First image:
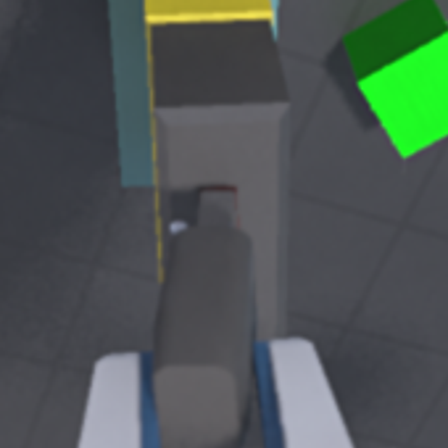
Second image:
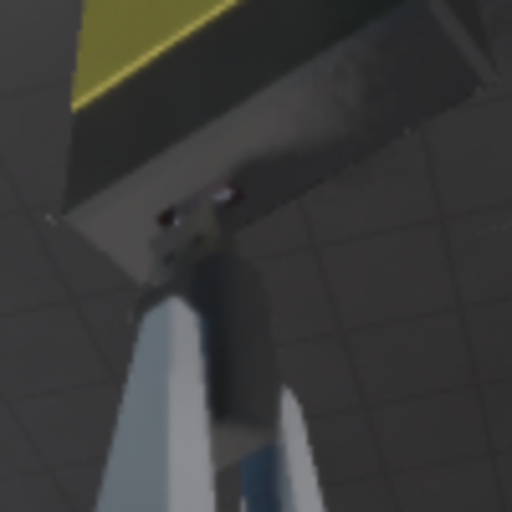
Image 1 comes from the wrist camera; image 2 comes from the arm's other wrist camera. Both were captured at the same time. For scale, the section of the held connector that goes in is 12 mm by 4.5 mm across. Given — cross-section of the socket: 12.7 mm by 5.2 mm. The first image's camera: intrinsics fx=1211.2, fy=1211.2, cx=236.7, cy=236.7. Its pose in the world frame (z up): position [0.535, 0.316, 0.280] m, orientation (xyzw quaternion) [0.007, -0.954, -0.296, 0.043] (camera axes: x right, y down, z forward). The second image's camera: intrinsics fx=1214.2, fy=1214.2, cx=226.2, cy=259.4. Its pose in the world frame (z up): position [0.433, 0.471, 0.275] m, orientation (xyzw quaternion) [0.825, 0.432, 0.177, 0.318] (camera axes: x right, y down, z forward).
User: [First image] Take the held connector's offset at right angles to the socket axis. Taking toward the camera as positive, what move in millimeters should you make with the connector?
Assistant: -1.6 mm

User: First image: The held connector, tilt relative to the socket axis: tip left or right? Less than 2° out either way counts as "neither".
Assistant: Right

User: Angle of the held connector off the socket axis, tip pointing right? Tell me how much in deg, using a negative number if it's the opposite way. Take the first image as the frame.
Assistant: +8
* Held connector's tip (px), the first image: [220, 228]
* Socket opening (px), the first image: [218, 225]
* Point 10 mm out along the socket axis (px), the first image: [223, 269]
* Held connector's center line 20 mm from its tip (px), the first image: [209, 323]
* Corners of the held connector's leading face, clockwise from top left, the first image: [200, 190], [235, 189], [240, 264], [206, 265]
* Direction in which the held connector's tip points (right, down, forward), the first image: [0.06, -0.57, 0.82]
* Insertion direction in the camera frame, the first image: [-0.08, -0.57, 0.82]
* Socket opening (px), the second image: [199, 207]
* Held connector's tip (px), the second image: [190, 226]
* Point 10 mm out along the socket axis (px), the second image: [199, 255]
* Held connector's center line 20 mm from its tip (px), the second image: [203, 339]
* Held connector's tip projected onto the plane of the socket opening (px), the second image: [190, 212]
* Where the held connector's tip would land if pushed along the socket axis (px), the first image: [219, 216]
